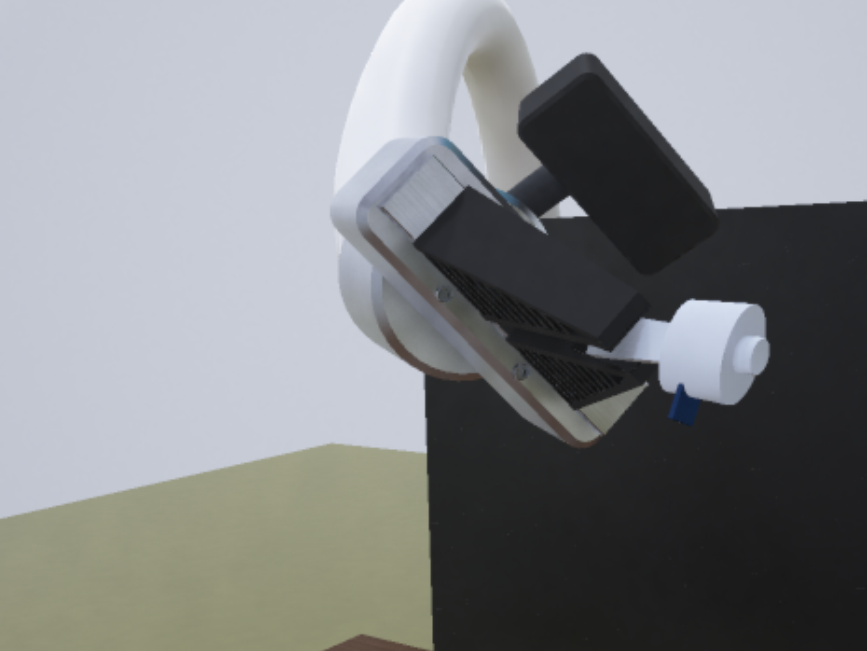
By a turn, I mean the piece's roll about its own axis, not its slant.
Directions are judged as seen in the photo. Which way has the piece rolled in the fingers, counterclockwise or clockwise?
Counterclockwise
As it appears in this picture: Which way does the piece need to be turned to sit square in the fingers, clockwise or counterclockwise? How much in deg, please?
Clockwise, 23°
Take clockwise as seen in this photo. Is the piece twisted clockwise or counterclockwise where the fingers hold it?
Counterclockwise
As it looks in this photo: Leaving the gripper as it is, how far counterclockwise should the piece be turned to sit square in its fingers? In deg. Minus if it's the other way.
-23
